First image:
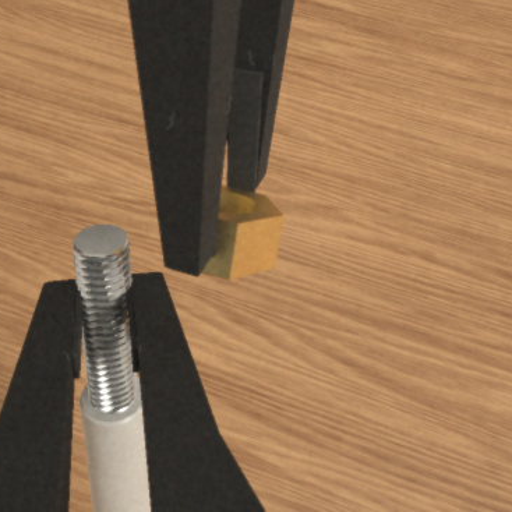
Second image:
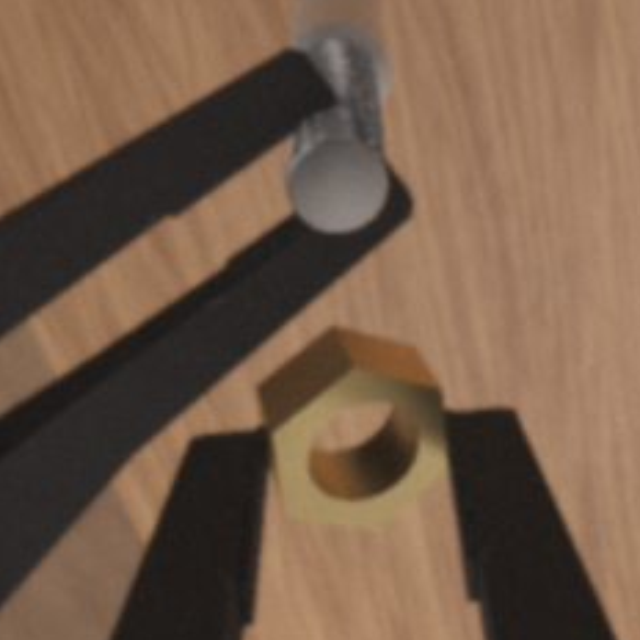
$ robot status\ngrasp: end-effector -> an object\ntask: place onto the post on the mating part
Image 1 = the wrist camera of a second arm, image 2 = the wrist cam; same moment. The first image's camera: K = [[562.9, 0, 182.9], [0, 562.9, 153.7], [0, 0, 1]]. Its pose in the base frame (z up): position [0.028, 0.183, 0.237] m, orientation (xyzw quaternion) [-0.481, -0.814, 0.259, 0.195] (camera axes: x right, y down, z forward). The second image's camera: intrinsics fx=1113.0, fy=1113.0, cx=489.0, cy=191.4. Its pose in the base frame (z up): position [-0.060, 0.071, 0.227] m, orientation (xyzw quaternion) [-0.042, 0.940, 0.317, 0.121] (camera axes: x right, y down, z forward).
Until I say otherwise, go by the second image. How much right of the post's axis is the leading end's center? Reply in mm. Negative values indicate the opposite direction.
1
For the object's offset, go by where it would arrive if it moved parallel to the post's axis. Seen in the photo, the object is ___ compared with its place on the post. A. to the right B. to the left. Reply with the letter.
A
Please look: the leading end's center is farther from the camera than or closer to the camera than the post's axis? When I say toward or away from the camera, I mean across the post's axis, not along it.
Farther
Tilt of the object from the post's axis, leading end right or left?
Left
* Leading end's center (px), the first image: (215, 253)
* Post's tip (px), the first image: (100, 238)
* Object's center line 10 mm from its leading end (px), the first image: (223, 202)
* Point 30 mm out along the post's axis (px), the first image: (90, 102)
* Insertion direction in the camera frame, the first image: [0.00, 0.90, 0.44]
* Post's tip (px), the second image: (336, 187)
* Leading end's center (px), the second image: (341, 404)
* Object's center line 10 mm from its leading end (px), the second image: (364, 451)
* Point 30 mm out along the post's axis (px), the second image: (335, 311)
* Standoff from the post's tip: 5 mm
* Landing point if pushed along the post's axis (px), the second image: (341, 382)
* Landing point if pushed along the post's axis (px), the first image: (215, 274)
